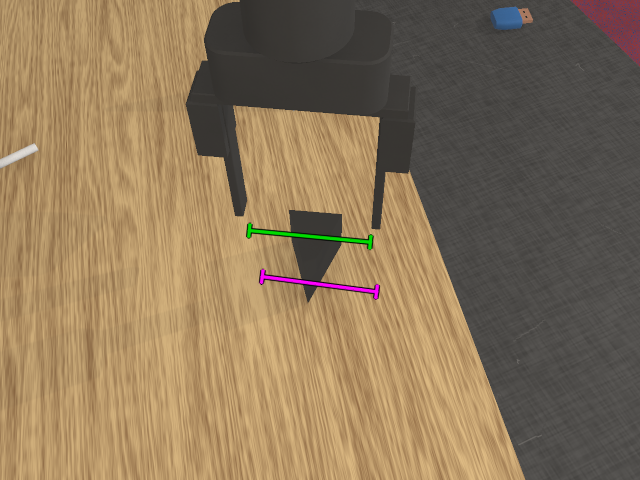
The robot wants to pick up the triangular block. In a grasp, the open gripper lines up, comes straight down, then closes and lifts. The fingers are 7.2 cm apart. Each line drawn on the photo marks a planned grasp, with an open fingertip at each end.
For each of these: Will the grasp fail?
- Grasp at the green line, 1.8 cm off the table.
No.
